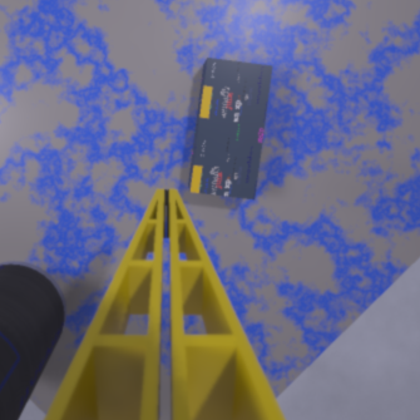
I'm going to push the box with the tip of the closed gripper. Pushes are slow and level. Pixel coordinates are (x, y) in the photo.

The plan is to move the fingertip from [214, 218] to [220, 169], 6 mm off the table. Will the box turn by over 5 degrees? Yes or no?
No
